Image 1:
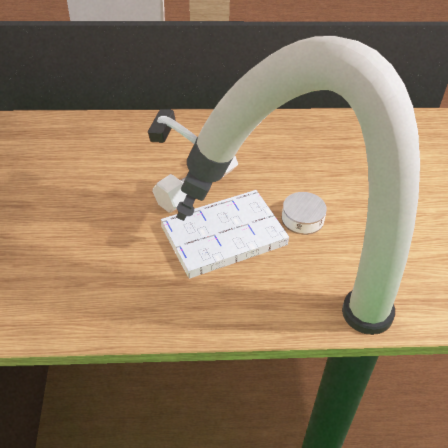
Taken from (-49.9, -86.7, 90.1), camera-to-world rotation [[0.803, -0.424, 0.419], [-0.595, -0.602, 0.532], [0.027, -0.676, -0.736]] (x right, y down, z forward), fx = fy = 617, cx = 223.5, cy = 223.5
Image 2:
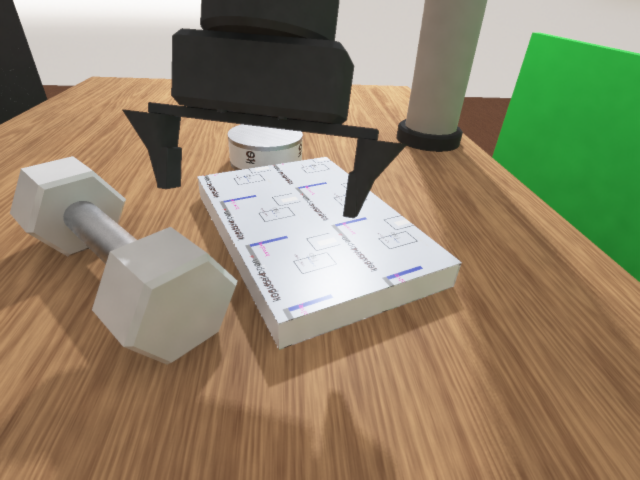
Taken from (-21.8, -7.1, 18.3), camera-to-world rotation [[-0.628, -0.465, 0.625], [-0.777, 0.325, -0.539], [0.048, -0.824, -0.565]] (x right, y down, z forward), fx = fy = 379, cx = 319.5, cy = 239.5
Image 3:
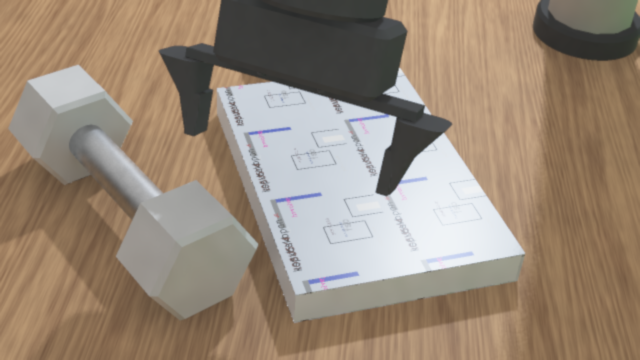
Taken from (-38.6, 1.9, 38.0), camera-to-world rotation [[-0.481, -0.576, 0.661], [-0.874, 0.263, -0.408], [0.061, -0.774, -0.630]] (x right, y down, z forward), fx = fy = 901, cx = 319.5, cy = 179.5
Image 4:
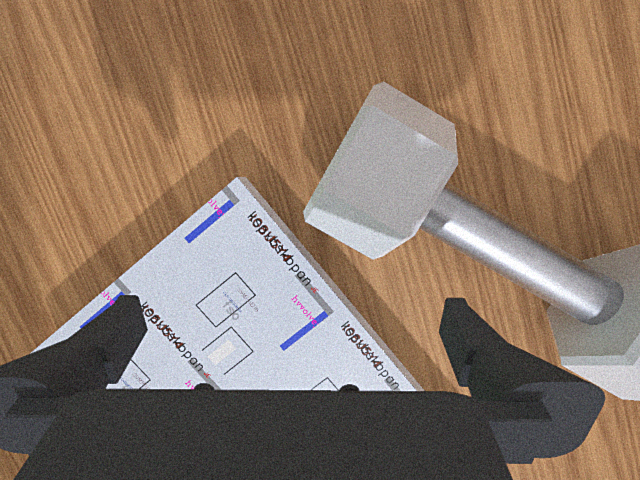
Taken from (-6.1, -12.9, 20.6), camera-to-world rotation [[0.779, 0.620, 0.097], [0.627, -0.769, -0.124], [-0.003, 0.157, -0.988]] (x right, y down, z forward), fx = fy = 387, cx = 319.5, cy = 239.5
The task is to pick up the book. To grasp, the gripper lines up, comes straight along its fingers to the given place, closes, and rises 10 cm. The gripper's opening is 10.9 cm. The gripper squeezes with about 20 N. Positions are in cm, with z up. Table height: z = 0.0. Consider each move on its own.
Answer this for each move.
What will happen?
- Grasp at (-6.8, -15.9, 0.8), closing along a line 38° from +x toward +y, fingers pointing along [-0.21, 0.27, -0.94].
A finger hits the dumbbell on the way in.
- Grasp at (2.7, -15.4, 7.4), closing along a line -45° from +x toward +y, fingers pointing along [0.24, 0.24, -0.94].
The fingers miss it, and close on air.
